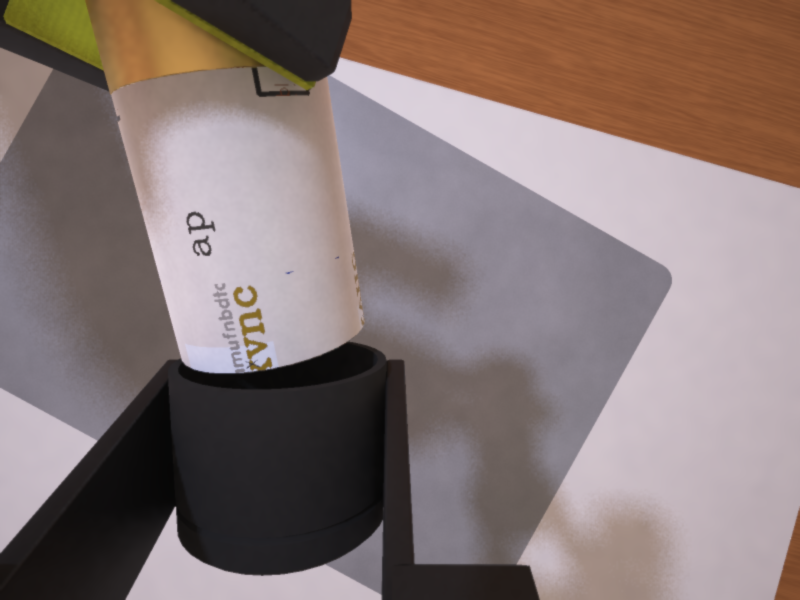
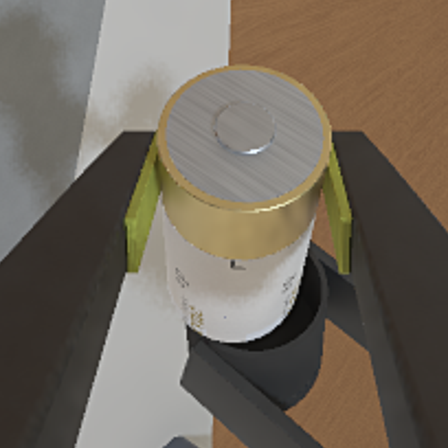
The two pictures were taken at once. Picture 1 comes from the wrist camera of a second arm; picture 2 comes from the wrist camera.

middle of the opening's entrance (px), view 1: [281, 359]
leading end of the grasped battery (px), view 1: [276, 335]
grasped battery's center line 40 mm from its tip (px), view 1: [228, 105]
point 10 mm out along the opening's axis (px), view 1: [280, 303]
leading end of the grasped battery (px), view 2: [233, 273]
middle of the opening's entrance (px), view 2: [255, 285]
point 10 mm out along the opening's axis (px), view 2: [255, 260]
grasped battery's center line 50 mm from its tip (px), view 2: [242, 162]
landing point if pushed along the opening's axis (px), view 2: [233, 281]
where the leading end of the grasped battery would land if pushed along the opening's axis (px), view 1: [276, 352]

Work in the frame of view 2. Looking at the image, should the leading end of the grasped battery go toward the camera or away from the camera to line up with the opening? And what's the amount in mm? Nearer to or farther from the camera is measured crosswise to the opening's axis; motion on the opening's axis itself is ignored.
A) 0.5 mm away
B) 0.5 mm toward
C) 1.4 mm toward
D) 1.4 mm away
C

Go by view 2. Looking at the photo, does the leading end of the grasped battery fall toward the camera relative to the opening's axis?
no

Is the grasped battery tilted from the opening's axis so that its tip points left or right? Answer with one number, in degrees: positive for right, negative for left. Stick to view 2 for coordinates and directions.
-3

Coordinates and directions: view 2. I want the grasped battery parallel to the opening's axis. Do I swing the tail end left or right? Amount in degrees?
left, 3°

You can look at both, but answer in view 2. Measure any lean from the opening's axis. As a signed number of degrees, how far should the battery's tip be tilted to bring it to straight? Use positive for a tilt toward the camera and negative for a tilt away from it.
+11°

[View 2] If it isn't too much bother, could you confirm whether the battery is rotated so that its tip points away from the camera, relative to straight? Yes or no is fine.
Yes
